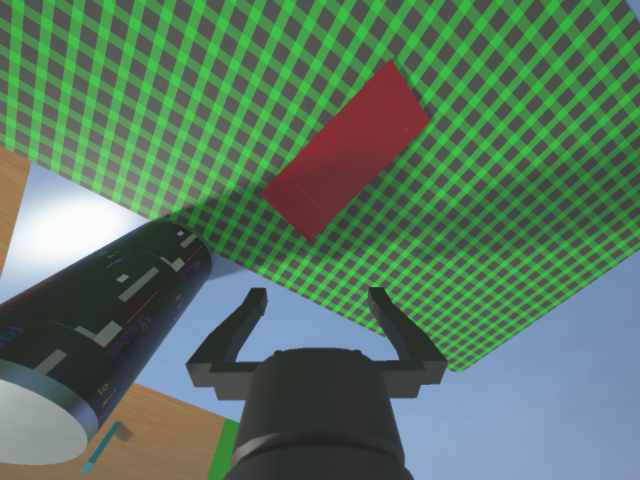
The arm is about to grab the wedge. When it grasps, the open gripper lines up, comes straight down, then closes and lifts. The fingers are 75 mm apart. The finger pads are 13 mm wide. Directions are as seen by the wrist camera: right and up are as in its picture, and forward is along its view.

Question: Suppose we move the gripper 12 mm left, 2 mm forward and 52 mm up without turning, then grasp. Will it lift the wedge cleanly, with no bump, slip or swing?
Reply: No.
